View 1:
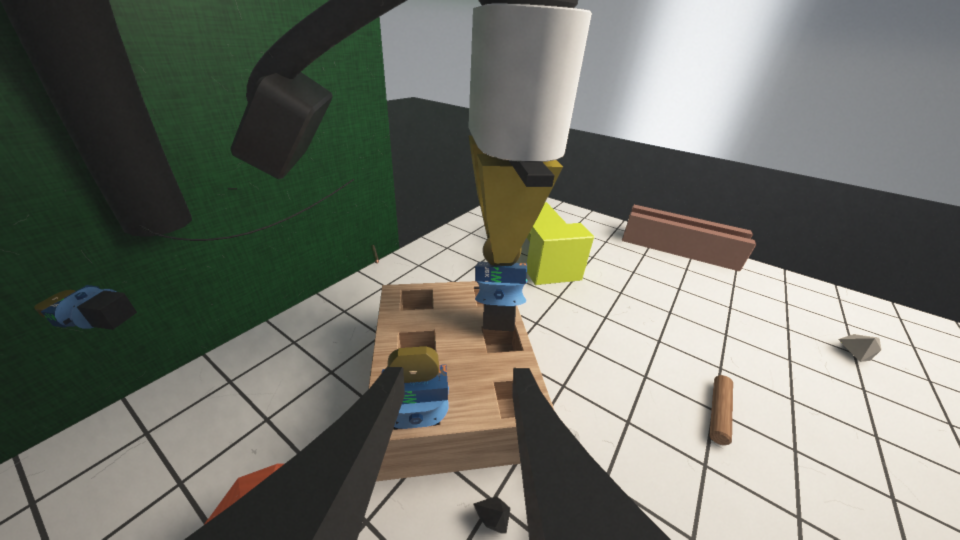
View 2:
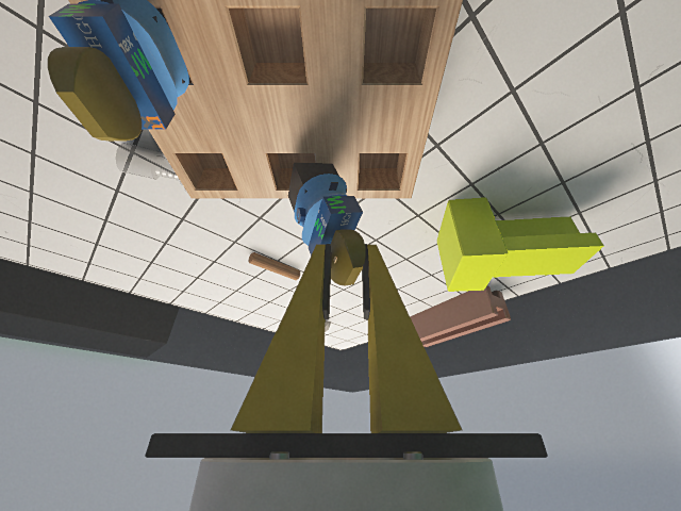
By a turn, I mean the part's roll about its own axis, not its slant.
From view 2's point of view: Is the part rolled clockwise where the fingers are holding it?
yes
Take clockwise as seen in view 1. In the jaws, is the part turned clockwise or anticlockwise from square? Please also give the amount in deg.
clockwise, 18 degrees
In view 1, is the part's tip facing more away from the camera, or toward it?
away
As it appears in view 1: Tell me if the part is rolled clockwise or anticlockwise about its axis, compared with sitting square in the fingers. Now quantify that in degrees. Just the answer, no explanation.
clockwise, 18 degrees
